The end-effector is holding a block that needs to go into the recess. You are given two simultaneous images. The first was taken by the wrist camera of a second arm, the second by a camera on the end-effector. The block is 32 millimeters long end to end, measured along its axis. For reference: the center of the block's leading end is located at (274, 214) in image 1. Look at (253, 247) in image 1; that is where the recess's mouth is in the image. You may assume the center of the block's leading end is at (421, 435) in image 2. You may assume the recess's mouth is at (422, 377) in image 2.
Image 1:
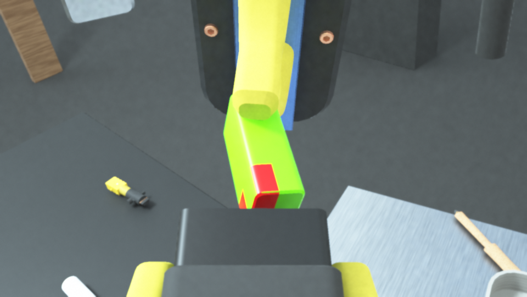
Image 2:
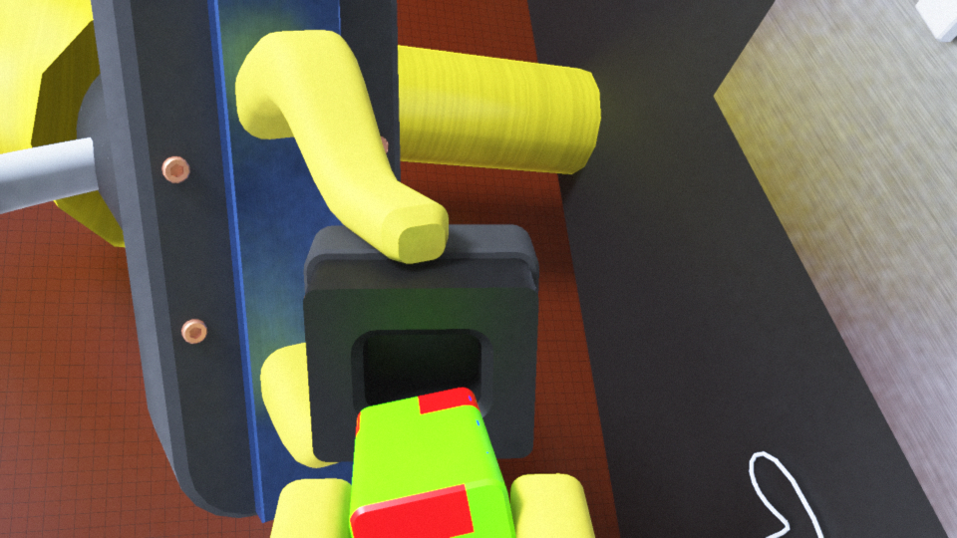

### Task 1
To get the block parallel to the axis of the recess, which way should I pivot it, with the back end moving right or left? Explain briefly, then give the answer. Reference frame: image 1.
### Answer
Tip at (274, 214)
20 mm back along its center line: (256, 147)
If it were straight, that would be at (272, 143)
The difference has a component of 16.0 px left
At about 4.02 px/mm, that's 16.0 / 4.02 = 4.0 mm
Its back end leans asin(4.0 / 20) = 12° that way, so its tip points right
So: right
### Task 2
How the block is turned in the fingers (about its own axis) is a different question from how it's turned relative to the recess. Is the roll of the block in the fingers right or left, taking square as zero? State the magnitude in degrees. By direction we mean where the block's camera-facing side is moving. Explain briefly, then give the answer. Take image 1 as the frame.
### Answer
Across its tip, its midline runs from (251, 216) to (296, 212)
Square in the fingers, that would run from (251, 218) to (296, 210)
So it's rolled about 11° right
So: 11 deg right
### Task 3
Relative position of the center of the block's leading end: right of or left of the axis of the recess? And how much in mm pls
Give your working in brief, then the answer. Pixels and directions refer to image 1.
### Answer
Tip at (274, 214), recess at (253, 247)
Gap along the axis ≈ 7.9 mm
Pushed straight in, it lands at (275, 247)
Its miss has a component of 21.9 px right
Scale that way ≈ 4.69 px/mm
Offset = 21.9 / 4.69 = 4.7 mm
So: 4.7 mm right
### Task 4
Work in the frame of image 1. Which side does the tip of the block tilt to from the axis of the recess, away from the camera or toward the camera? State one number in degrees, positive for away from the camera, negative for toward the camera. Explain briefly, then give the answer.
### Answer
Tip at (274, 214)
20 mm back along its center line: (256, 147)
If it were straight, that would be at (272, 143)
The difference has a component of 2.5 px away from the camera
At about 2.46 px/mm, that's 2.5 / 2.46 = 1.0 mm
Its back end leans asin(1.0 / 20) = 3° that way, so its tip points toward the camera
So: -3
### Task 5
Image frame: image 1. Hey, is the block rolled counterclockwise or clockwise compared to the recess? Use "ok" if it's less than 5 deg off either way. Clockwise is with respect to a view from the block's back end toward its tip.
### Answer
counterclockwise
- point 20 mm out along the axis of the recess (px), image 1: (253, 170)
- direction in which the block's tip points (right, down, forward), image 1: [0.21, 0.74, -0.64]
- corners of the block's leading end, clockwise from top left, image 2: (358, 411), (469, 388), (483, 458), (374, 482)
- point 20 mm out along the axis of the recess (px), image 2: (421, 455)
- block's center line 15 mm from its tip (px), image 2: (427, 479)
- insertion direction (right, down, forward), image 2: [-0.05, -0.36, 0.93]
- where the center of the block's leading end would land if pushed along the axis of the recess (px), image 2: (422, 406)
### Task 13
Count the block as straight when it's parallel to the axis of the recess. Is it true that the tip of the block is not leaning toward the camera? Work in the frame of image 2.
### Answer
Yes
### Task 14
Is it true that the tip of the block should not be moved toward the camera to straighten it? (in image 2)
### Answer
No
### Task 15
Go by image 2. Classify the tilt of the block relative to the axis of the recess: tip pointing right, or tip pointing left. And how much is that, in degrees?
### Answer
3 deg left
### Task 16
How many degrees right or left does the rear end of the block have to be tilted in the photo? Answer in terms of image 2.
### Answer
3° left.
